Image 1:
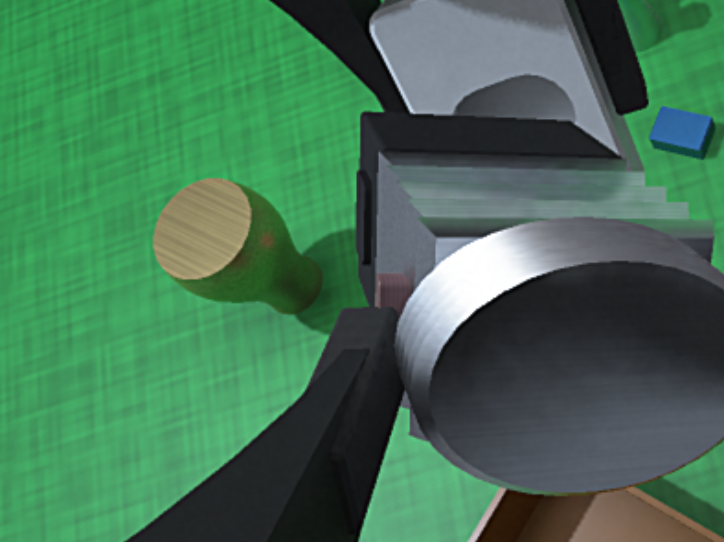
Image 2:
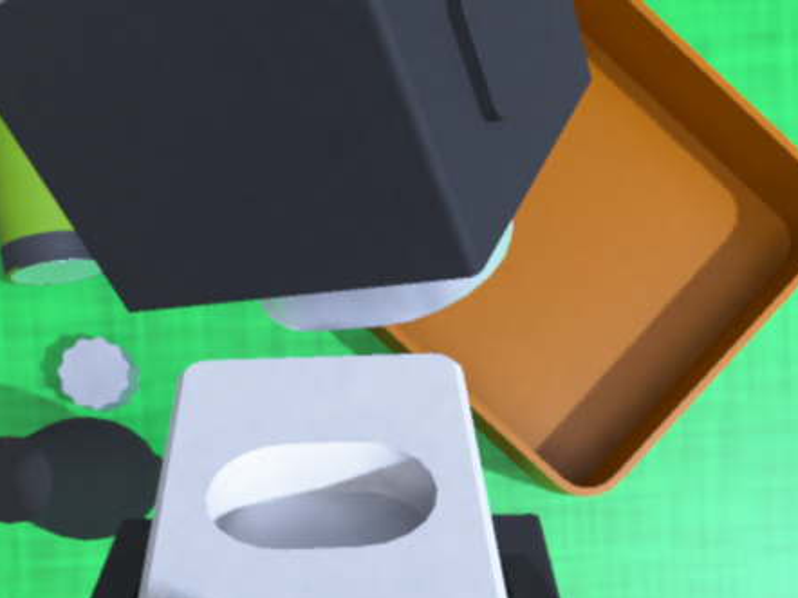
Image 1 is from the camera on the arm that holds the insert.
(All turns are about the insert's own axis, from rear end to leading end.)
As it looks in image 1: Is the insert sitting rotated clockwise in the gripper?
yes
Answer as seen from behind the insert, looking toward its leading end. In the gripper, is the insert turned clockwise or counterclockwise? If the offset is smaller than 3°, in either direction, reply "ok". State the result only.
clockwise
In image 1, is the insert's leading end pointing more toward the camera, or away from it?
away
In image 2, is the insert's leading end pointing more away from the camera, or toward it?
away
